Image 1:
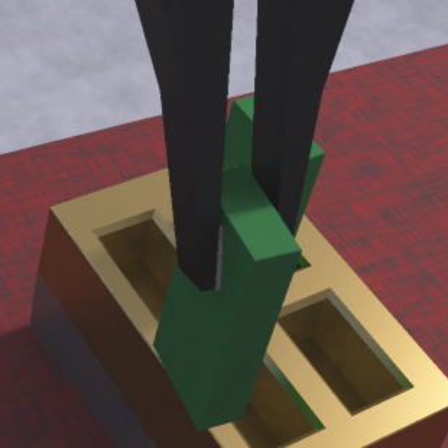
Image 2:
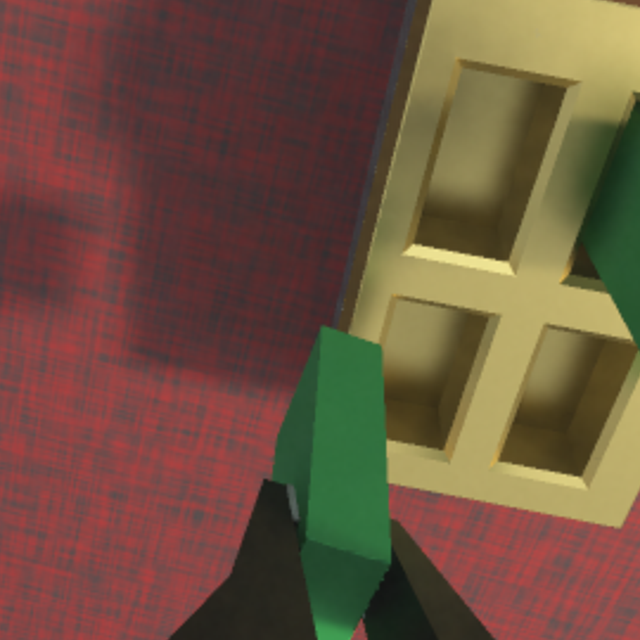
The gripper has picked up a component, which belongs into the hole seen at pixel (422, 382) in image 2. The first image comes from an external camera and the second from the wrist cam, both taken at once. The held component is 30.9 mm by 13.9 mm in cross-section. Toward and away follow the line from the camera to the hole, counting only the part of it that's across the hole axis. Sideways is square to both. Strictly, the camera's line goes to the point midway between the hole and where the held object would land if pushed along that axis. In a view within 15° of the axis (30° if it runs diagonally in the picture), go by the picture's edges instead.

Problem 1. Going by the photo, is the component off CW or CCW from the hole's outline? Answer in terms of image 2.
It's off 8° CW.

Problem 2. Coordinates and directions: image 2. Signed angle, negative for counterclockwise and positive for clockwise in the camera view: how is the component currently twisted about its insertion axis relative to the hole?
8°

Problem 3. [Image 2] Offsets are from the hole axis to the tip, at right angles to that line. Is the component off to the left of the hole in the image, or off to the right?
It's off to the left.

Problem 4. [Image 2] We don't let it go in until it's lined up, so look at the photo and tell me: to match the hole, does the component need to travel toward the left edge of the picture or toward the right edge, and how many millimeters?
Toward the right edge, 22 mm

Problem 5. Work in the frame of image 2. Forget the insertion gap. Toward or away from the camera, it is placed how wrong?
Too much toward the camera
